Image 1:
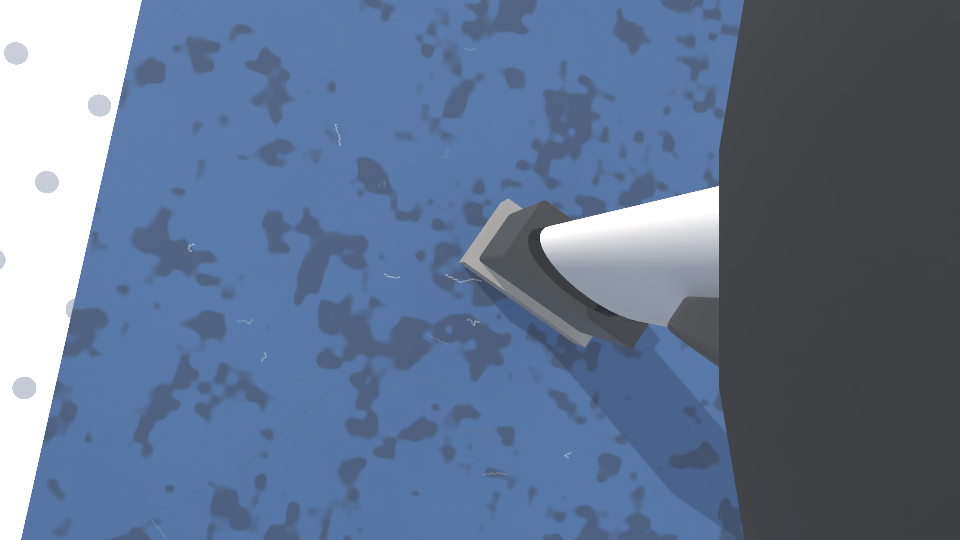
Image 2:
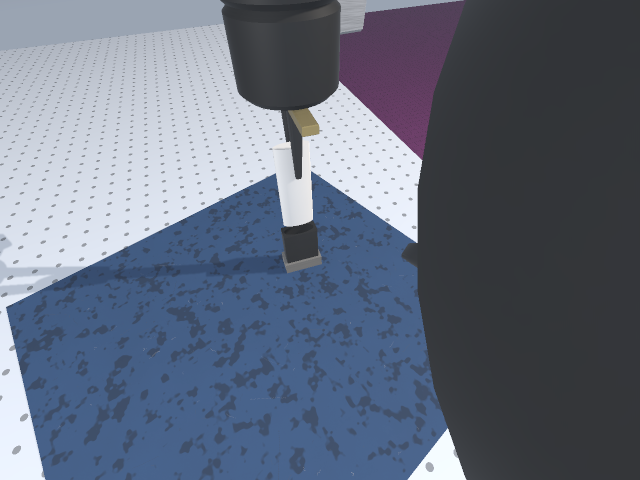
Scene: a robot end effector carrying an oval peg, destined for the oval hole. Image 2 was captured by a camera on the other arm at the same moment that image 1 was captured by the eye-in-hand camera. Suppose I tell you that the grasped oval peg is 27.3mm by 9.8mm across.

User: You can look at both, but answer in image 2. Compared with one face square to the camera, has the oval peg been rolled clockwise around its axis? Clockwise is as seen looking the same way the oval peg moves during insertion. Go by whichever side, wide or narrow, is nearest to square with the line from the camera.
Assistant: No

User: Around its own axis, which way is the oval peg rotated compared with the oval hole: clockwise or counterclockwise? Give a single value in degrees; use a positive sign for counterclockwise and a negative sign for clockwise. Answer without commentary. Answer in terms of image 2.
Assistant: 0.0

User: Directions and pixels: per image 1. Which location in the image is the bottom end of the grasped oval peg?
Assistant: (601, 274)

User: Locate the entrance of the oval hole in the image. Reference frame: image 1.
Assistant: (587, 274)

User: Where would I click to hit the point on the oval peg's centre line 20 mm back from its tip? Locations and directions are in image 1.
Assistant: (639, 275)

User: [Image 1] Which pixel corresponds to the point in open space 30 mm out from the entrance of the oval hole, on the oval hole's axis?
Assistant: (640, 276)

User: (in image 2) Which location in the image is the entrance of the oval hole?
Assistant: (299, 229)

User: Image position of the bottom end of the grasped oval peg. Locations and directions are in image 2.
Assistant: (298, 221)

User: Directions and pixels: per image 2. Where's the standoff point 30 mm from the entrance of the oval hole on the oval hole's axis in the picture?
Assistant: (296, 204)

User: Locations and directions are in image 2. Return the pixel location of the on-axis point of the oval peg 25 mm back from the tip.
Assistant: (296, 199)

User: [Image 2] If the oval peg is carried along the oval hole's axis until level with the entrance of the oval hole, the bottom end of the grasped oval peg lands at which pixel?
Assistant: (299, 229)

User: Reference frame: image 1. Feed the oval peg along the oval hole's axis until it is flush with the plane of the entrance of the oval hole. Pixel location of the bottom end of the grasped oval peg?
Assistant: (586, 273)
